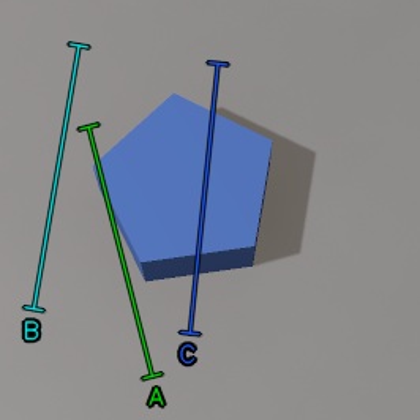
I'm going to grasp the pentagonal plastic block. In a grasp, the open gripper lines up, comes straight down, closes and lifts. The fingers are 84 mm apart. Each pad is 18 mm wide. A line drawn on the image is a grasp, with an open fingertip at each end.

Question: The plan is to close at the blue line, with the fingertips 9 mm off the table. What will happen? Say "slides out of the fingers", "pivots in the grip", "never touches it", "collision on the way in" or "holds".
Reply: holds
